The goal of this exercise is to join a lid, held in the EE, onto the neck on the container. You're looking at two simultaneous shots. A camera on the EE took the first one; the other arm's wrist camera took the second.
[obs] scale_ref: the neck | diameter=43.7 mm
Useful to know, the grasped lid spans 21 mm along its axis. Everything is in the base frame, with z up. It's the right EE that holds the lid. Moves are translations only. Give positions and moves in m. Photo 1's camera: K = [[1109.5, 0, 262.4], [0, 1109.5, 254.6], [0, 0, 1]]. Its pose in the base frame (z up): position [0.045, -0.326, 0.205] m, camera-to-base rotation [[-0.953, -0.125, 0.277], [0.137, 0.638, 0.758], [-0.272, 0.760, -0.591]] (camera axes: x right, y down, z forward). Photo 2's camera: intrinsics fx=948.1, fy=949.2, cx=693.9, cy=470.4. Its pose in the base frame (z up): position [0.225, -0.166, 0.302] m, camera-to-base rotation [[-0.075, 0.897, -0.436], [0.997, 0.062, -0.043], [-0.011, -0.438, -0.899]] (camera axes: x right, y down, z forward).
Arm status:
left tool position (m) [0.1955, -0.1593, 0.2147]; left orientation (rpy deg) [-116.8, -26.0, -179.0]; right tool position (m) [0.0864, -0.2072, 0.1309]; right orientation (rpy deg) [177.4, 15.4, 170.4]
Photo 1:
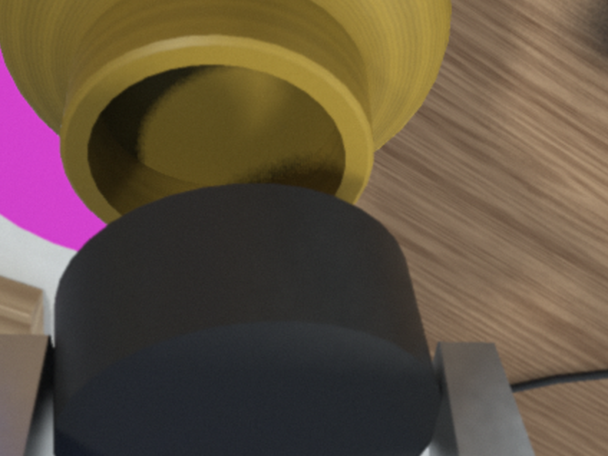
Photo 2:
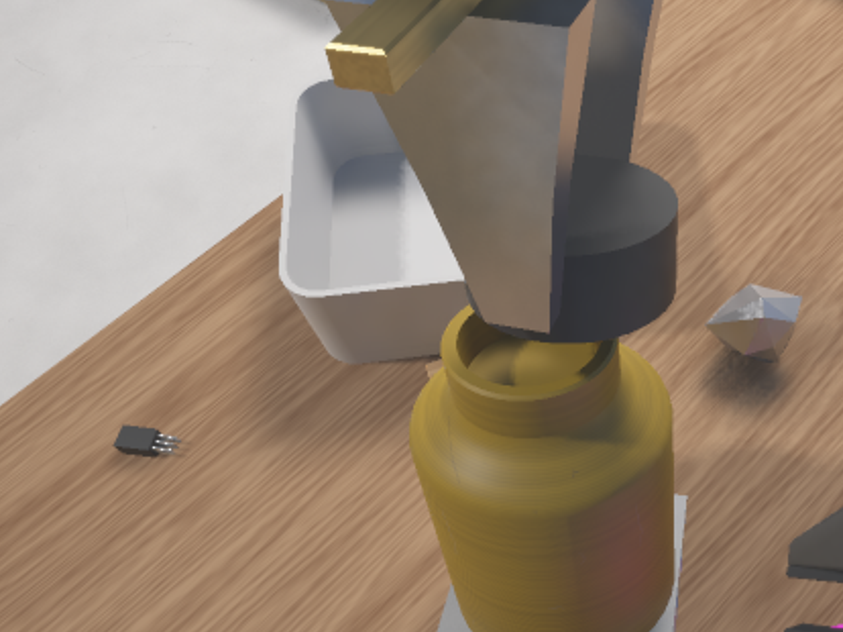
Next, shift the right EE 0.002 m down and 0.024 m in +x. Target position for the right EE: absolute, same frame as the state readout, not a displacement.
[0.1104, -0.2072, 0.1289]
